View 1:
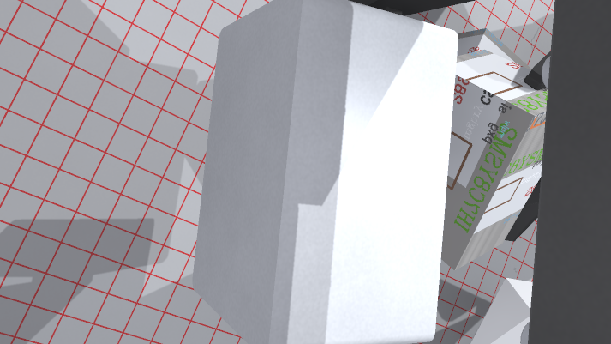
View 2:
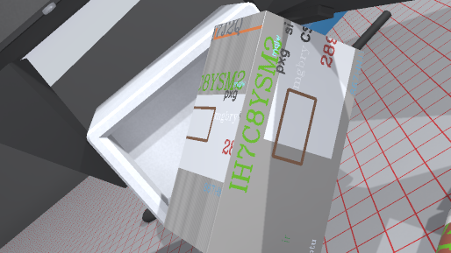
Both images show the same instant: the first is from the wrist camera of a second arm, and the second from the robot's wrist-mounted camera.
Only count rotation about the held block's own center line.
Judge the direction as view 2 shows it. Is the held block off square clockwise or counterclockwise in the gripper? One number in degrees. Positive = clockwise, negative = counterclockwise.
9

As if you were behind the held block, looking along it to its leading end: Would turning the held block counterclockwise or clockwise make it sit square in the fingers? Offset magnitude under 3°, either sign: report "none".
counterclockwise

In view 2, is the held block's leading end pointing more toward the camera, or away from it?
away
